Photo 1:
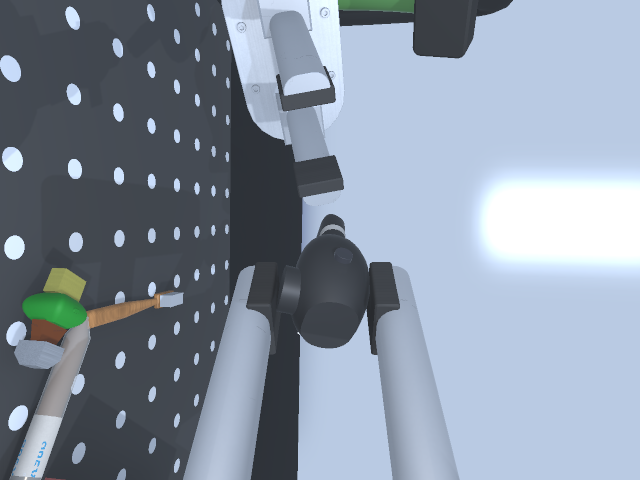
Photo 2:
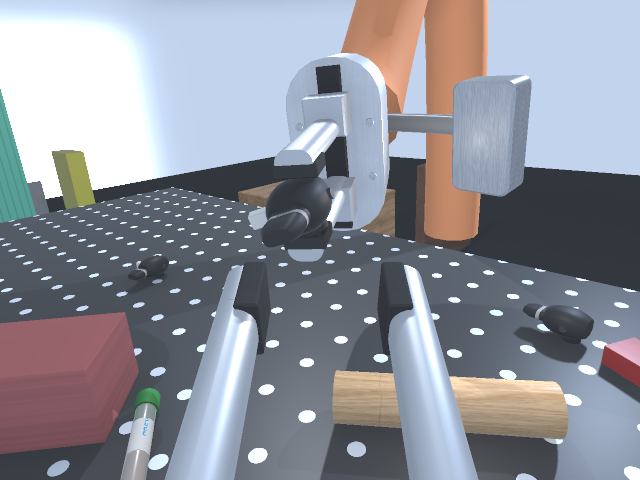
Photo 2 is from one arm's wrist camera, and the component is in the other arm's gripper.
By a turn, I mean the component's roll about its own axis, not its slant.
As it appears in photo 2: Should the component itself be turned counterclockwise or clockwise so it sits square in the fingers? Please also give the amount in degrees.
Clockwise, 16°
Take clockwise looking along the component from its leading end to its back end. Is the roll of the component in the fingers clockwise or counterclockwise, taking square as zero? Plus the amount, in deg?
Counterclockwise, 16°
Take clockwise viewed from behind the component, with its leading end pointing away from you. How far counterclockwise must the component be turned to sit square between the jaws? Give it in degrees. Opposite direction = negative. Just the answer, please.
16
